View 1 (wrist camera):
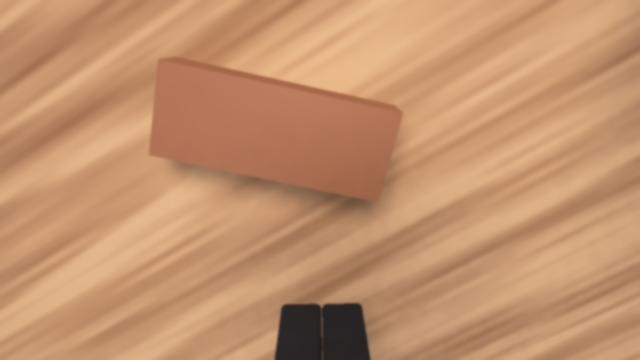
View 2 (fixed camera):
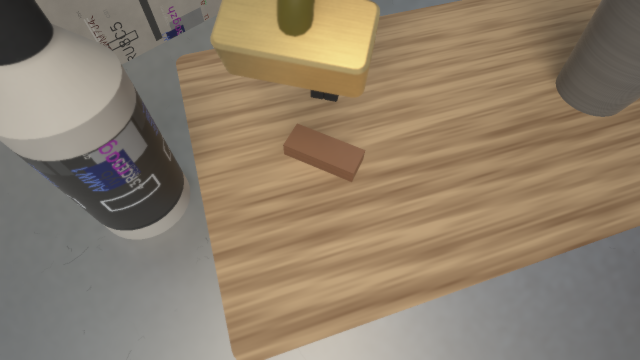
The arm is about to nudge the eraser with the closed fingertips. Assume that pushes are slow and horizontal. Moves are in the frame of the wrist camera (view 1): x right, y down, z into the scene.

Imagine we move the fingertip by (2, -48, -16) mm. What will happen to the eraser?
It slides, and turns counterclockwise by about 30° (seen from above).

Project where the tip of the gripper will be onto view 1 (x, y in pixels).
(330, 129)

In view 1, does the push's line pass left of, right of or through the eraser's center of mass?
Right of it
